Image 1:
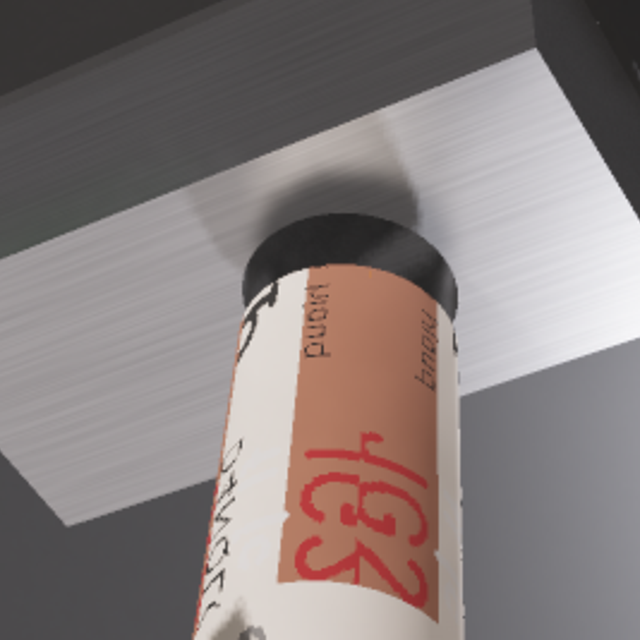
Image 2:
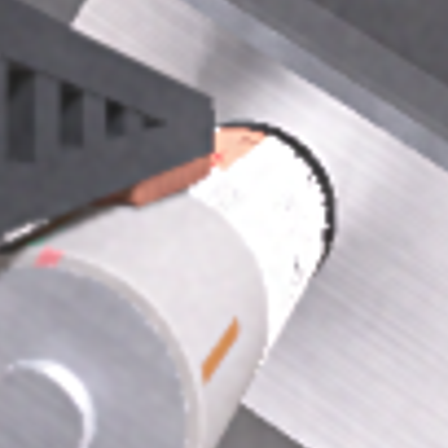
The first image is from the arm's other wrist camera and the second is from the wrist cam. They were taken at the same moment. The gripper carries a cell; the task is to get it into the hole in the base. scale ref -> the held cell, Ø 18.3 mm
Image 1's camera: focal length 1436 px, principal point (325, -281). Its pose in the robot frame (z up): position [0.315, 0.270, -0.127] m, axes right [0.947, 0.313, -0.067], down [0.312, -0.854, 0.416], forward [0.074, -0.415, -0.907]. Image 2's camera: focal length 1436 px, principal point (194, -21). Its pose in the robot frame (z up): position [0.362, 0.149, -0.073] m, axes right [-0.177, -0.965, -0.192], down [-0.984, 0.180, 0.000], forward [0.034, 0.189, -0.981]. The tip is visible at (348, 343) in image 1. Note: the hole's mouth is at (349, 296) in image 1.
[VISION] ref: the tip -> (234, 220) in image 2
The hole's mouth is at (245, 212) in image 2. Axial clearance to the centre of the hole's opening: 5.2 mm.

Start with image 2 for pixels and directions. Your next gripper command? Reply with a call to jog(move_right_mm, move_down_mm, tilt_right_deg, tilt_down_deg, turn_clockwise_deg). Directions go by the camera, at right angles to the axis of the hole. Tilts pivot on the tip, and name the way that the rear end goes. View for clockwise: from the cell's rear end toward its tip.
jog(0.3, 0.0, 0, 0, 0)
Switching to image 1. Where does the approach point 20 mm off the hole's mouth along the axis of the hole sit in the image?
(335, 506)
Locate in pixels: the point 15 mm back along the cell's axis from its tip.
(337, 507)
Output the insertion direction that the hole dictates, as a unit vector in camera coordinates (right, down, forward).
[0.07, -0.42, 0.91]
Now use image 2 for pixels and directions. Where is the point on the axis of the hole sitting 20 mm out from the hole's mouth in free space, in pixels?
(210, 248)
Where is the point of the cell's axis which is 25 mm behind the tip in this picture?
(184, 270)
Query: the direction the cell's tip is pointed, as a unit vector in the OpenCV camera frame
[0.19, 0.00, 0.98]
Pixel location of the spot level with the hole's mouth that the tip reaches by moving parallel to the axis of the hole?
(242, 212)
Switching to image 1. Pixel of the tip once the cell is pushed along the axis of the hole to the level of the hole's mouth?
(351, 294)
